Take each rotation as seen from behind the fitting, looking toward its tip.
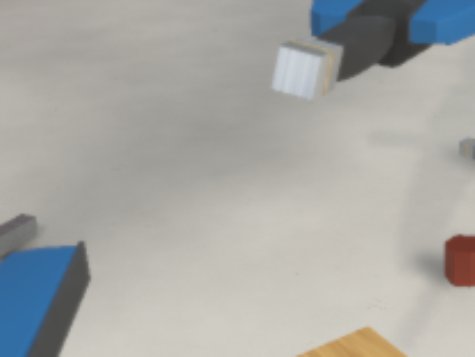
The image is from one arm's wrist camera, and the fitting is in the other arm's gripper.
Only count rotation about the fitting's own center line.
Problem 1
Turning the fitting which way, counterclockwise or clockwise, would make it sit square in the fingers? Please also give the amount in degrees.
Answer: 11° clockwise
